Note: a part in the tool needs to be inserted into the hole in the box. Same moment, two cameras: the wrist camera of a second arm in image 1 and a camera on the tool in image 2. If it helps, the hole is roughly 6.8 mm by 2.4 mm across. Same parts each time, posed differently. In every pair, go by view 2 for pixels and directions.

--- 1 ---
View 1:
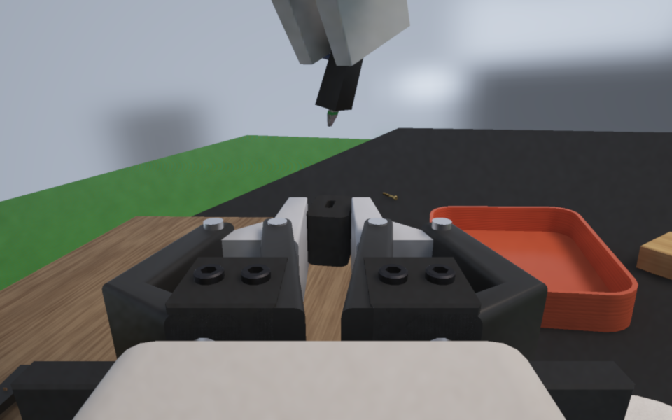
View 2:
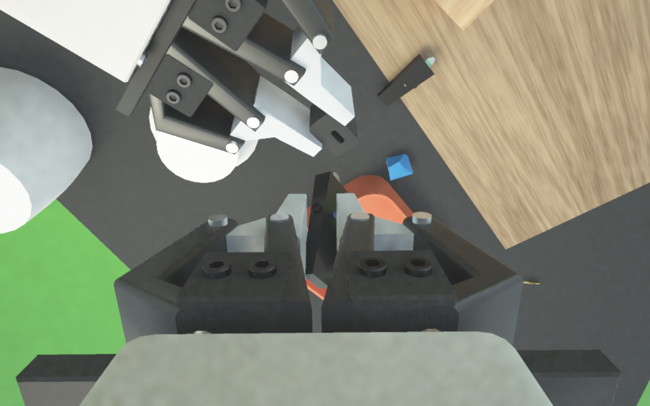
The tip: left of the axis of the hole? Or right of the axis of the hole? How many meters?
left, 0.0011 m
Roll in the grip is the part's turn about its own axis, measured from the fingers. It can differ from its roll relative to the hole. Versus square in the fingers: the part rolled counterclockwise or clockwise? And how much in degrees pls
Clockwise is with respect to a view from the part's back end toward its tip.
counterclockwise, 30°
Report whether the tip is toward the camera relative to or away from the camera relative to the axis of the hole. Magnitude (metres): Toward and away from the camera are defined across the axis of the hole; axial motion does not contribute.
toward, 0.0009 m
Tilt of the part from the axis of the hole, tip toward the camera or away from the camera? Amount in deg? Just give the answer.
toward, 11°
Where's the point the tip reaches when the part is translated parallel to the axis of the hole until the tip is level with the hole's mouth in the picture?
(334, 135)

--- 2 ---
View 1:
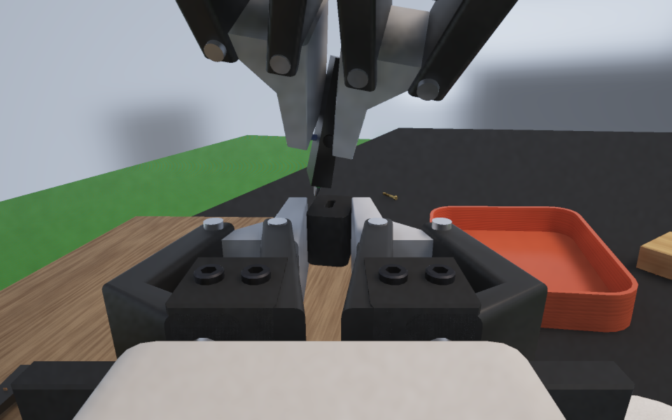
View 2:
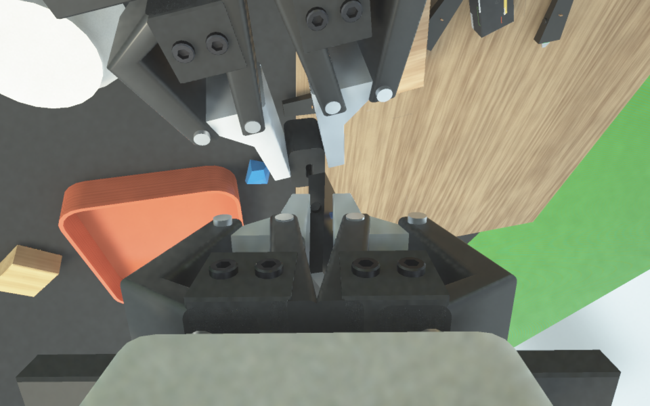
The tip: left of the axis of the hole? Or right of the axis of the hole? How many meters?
right, 0.0046 m
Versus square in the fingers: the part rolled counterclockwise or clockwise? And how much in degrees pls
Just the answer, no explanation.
counterclockwise, 17°
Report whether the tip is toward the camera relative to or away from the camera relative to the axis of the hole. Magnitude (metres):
away, 0.0016 m
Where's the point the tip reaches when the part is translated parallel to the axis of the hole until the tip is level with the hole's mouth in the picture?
(322, 171)

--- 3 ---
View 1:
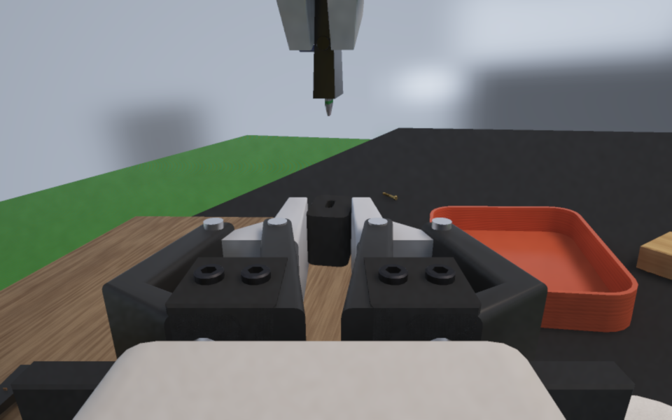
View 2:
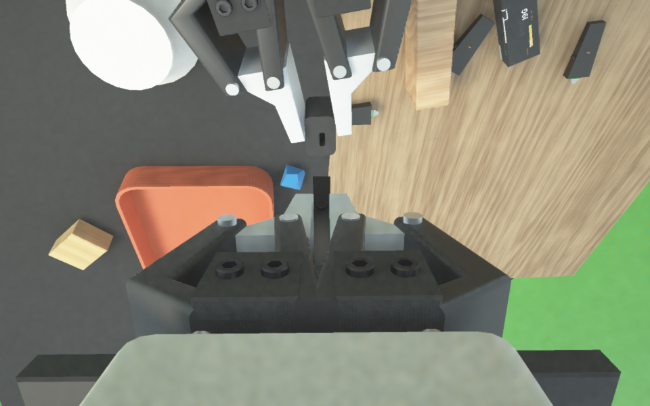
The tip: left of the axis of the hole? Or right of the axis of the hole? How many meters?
0.0000 m
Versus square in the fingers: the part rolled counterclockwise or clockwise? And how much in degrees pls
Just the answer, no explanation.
0°
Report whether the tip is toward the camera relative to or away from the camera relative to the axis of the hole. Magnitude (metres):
0.0000 m
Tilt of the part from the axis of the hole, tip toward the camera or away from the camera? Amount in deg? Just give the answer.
0°
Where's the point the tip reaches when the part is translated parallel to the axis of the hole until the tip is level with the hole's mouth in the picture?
(322, 139)

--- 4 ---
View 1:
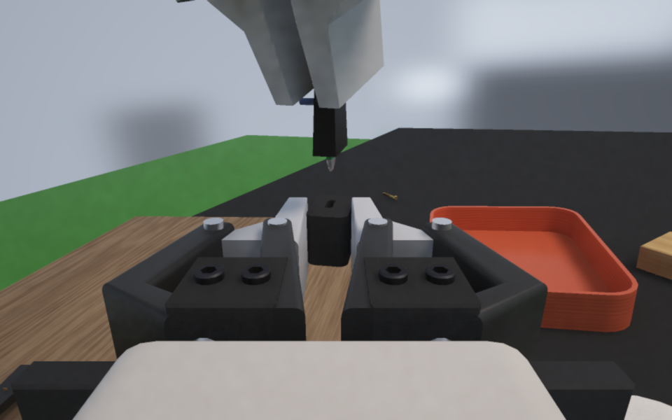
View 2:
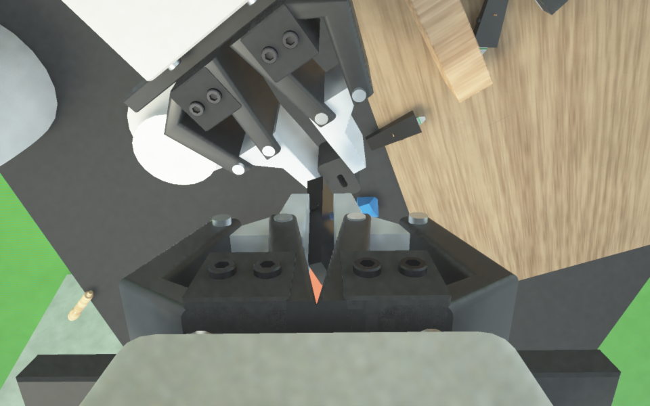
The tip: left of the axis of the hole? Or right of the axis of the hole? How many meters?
left, 0.0073 m
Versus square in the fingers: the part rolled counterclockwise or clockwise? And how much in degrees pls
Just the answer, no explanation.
counterclockwise, 21°
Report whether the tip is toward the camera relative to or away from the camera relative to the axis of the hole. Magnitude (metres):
toward, 0.0096 m
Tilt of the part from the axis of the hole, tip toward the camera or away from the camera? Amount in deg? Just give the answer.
0°
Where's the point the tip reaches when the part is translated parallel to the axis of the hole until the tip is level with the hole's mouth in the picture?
(324, 161)

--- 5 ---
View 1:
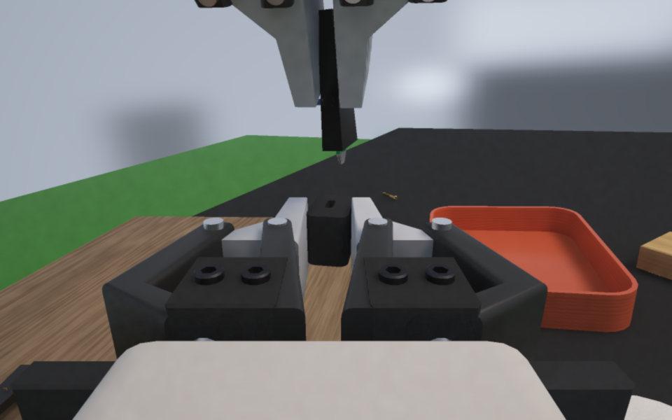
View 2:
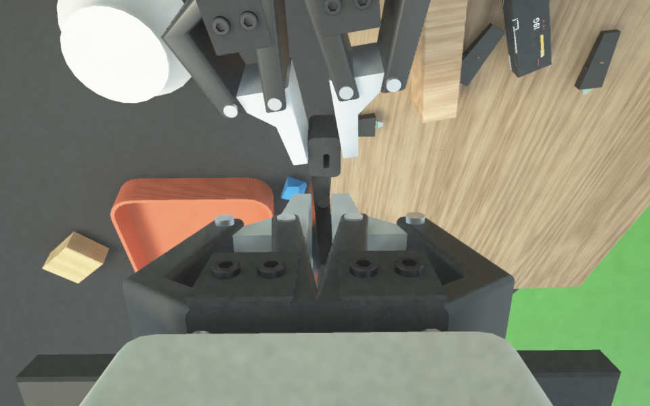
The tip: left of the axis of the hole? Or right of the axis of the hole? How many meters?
left, 0.0039 m
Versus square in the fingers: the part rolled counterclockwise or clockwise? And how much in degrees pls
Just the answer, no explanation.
clockwise, 9°
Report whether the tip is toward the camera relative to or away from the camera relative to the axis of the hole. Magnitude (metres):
toward, 0.0004 m
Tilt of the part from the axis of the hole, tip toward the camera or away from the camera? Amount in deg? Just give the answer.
0°
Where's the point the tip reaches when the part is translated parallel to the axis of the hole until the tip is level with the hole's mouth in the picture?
(316, 160)
